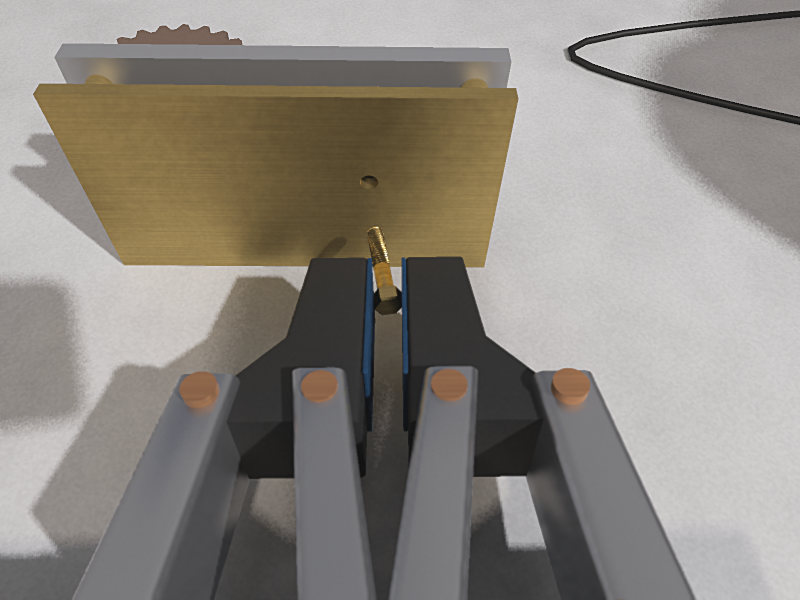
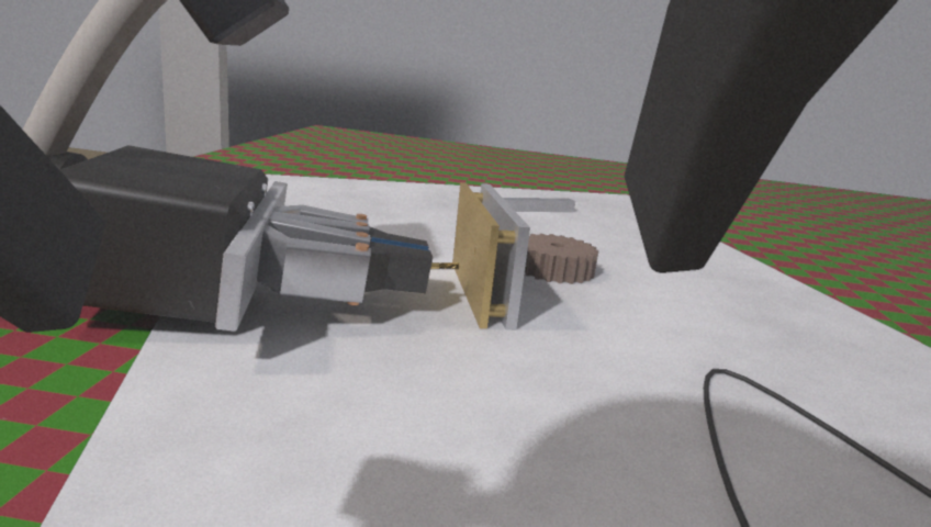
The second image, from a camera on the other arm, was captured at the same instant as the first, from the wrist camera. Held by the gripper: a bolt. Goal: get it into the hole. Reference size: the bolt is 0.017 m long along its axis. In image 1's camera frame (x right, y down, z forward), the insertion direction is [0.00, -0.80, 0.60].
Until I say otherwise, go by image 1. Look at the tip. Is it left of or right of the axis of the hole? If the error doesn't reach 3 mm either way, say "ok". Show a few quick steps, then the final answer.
Tip at (374, 232), hole at (369, 182)
Gap along the axis ≈ 6.4 mm
Pushed straight in, it lands at (375, 207)
Its miss has a component of 7.0 px right
Scale that way ≈ 5.45 px/mm
Offset = 7.0 / 5.45 = 1.3 mm
So: ok

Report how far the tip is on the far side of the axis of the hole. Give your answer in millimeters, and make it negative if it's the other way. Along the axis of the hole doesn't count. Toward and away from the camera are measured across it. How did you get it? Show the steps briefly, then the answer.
Image 1: tip at (374, 232), hole at (369, 182)
Image 2: tip at (458, 266), hole at (475, 251)
Let g be the gap along the axis, d the offset away from image 1's camera, and s the offset to the right in image 1
s ≈ 1.3 mm
In image 1 it looks 8.8 mm out along the axis: 0.67 g + 0.74 d - 0.01 s = 8.8
In image 2 it looks 6.5 mm out along the axis: 0.98 g + 0.07 d - 0.18 s = 6.5
Solving: g = 6.4 mm, d = 6.1 mm
So: 6.1

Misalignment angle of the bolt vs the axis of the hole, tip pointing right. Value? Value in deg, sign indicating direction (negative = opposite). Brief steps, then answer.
Tip at (374, 232)
10 mm back along its center line: (382, 274)
If it were straight, that would be at (373, 274)
The difference has a component of 9.0 px right
At about 5.84 px/mm, that's 9.0 / 5.84 = 1.5 mm
Its rear end leans asin(1.5 / 10) = 9° that way, so its tip points left
So: -9
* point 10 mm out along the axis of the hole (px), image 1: (367, 222)
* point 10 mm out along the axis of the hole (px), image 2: (450, 250)
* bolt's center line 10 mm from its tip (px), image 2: (434, 266)
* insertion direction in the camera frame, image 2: [0.98, 0.04, 0.19]
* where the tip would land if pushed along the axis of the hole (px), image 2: (474, 266)

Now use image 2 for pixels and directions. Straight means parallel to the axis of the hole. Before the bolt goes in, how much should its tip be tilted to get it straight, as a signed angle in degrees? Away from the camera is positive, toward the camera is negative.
-9°

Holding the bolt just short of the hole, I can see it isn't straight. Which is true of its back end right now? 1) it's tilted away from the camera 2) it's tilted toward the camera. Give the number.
2

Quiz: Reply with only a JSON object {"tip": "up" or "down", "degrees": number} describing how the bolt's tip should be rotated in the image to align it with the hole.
{"tip": "down", "degrees": 2}
